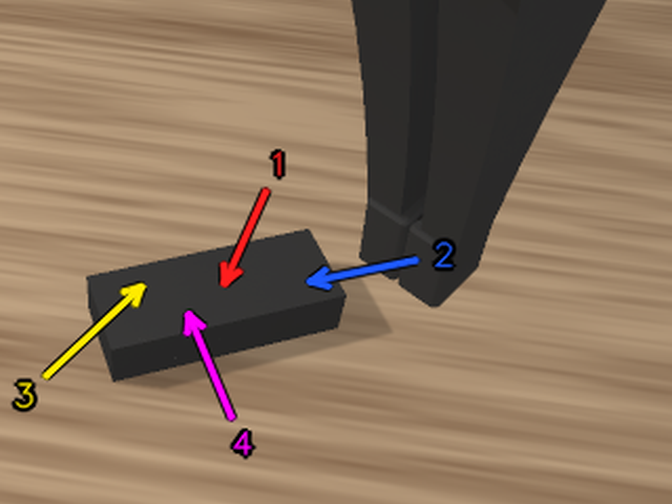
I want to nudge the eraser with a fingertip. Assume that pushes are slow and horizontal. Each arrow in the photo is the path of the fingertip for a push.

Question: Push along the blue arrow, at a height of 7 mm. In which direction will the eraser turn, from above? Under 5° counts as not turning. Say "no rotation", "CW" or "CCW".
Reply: no rotation
